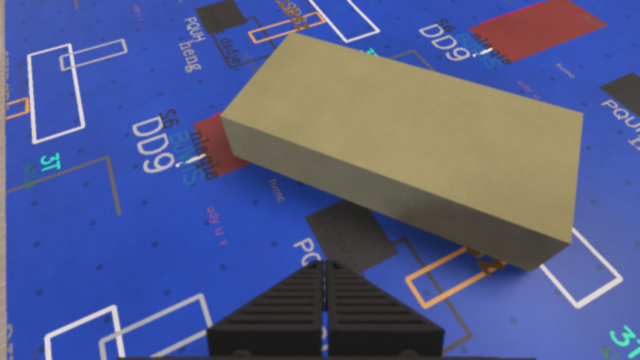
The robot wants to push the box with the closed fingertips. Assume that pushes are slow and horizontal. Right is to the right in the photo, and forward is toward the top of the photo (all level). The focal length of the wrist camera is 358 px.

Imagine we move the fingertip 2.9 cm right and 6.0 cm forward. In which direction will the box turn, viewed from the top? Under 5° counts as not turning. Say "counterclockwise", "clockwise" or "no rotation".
no rotation

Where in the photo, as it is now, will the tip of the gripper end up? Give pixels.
[389, 134]
